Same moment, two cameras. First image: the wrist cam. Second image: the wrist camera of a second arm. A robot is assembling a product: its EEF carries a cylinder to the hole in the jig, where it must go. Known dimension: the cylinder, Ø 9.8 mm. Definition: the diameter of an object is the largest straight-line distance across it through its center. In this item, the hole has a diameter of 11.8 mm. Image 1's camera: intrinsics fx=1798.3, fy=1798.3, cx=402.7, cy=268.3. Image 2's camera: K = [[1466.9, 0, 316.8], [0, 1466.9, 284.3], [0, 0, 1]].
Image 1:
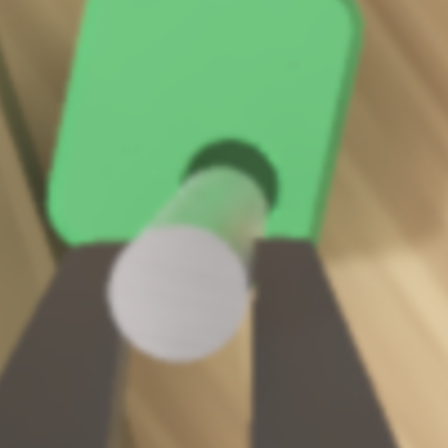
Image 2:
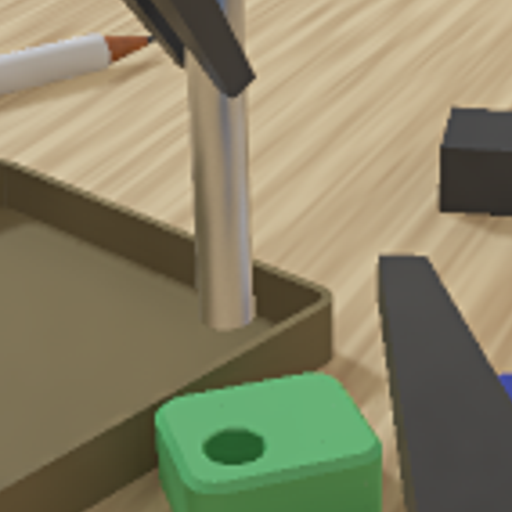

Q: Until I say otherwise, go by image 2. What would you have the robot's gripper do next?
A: It's lined up and straight, so push it straight in.
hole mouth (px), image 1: (231, 187)
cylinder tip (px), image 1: (220, 214)
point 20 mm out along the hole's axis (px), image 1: (224, 201)
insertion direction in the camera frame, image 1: [-0.05, -0.12, 0.99]
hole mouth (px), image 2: (234, 445)
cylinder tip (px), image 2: (226, 315)
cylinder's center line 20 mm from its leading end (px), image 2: (222, 214)
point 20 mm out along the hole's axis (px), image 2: (231, 354)
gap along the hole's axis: 28.2 mm
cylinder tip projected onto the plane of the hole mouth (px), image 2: (231, 446)
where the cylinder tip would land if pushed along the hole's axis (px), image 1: (231, 193)
